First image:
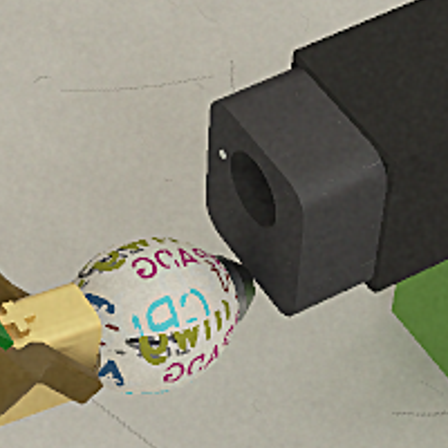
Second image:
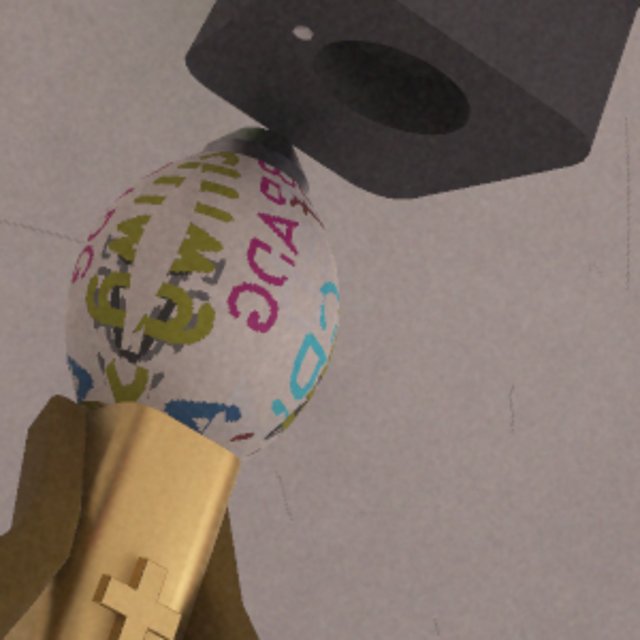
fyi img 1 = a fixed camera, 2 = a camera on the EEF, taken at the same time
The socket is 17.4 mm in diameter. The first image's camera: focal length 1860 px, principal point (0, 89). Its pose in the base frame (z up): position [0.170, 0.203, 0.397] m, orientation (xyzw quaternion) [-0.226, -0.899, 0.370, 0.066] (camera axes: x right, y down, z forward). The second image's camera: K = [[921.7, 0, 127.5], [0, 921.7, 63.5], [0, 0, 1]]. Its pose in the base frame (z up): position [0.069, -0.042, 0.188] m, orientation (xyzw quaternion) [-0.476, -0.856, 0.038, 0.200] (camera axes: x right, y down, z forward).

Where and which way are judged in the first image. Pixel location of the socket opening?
(252, 189)
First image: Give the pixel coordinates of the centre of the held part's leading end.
(243, 282)
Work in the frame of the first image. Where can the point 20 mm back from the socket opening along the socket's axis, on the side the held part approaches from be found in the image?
(169, 225)
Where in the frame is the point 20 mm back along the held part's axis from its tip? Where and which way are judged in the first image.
(166, 309)
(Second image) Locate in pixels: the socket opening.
(389, 89)
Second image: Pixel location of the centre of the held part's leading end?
(264, 146)
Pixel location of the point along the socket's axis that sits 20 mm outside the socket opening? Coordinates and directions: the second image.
(317, 250)
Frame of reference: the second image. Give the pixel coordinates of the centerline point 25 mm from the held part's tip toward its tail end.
(200, 307)
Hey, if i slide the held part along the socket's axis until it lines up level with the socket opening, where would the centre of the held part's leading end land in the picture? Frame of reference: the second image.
(267, 140)
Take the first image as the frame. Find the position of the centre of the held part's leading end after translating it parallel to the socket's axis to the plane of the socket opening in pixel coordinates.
(246, 280)
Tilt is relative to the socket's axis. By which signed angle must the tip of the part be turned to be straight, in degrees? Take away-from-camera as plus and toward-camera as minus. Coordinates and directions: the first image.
-9°
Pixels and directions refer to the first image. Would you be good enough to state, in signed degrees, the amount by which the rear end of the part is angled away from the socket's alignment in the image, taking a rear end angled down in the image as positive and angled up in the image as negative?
-5°
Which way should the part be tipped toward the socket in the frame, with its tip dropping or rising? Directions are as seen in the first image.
rising
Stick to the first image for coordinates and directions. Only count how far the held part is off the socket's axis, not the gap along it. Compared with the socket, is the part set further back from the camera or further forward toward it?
Further back
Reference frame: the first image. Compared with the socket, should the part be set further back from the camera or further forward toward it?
Further forward
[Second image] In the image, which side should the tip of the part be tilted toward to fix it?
Right
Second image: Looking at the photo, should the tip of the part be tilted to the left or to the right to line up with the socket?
To the right.
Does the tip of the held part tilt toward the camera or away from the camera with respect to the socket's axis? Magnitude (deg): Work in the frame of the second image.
9° away
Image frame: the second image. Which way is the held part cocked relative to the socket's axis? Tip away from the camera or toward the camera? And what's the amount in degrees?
9° away
